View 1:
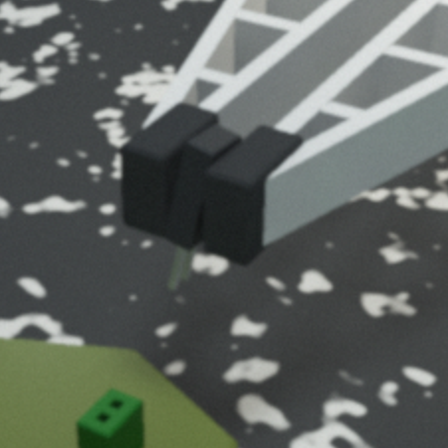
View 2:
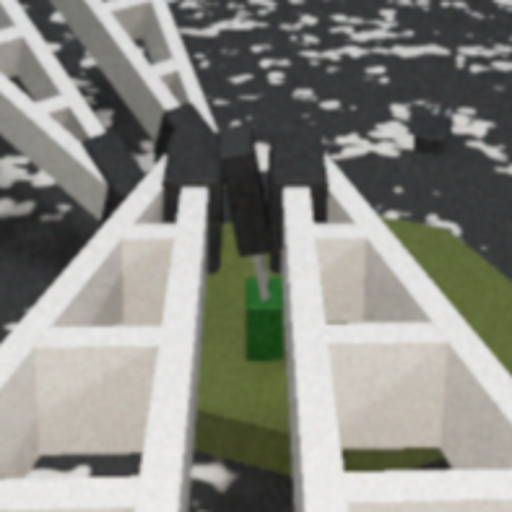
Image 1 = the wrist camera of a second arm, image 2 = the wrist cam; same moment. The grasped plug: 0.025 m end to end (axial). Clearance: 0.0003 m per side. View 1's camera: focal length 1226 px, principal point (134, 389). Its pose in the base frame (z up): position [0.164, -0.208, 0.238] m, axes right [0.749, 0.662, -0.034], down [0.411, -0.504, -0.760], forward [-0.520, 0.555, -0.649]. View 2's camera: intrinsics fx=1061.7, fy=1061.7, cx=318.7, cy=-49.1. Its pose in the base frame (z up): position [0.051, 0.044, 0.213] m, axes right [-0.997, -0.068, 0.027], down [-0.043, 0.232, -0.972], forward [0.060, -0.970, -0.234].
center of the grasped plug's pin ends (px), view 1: (178, 282)
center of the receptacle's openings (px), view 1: (109, 410)
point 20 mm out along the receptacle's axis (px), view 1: (102, 301)
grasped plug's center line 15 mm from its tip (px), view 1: (199, 199)
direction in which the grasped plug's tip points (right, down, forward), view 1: [-0.18, 0.74, 0.64]
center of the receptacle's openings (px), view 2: (264, 291)
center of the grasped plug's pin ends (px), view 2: (265, 289)
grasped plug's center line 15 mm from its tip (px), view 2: (247, 201)
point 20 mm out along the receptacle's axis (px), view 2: (266, 178)
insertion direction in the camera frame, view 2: [-0.03, 0.97, 0.23]
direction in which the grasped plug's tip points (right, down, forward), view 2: [0.14, 0.93, 0.35]
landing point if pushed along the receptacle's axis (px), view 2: (263, 361)
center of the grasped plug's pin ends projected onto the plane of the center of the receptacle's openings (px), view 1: (179, 343)

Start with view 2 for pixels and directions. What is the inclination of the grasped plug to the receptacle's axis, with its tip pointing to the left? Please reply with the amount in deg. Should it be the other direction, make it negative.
-10.1

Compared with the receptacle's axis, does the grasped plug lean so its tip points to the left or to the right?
right

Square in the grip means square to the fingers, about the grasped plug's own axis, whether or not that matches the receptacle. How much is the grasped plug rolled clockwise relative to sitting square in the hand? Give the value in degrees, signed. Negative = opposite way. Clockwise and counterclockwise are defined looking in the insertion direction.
-0.6

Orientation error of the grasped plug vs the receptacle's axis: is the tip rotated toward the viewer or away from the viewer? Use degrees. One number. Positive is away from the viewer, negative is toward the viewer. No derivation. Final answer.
6.7

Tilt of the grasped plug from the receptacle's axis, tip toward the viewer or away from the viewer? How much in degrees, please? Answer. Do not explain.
6.7 degrees away

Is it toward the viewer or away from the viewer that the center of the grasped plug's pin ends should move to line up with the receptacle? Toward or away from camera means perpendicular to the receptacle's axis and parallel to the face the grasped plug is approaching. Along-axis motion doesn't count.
away

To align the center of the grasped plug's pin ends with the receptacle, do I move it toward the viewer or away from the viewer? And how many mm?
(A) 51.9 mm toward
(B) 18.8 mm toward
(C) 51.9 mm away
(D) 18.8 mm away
D
